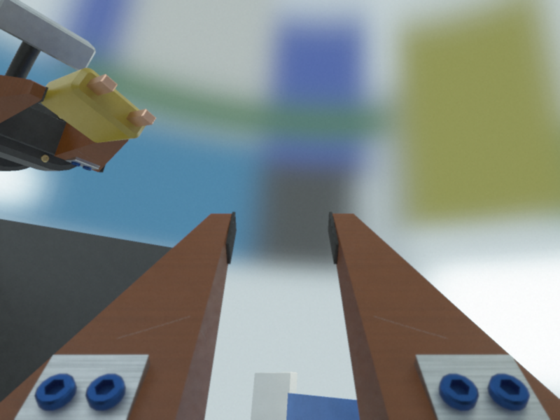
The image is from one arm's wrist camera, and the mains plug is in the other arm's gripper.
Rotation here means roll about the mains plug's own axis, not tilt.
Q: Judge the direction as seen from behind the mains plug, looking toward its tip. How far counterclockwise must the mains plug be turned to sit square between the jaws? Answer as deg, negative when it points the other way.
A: -13.9
